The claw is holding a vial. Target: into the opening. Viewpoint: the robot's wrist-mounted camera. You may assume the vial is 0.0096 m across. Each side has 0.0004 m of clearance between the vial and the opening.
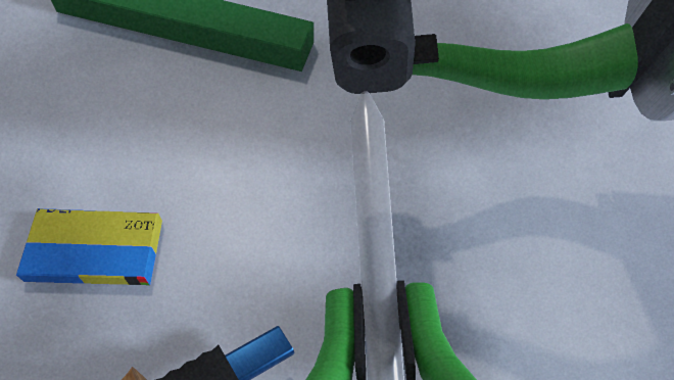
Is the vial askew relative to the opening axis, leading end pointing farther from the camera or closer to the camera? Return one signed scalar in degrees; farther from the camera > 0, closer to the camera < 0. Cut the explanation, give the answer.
-1
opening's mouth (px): (368, 58)
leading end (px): (365, 93)
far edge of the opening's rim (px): (369, 68)
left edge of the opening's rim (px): (350, 59)
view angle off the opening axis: 58°
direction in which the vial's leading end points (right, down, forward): [-0.07, -0.99, 0.16]
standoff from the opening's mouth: 10.8 mm
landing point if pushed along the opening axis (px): (362, 58)
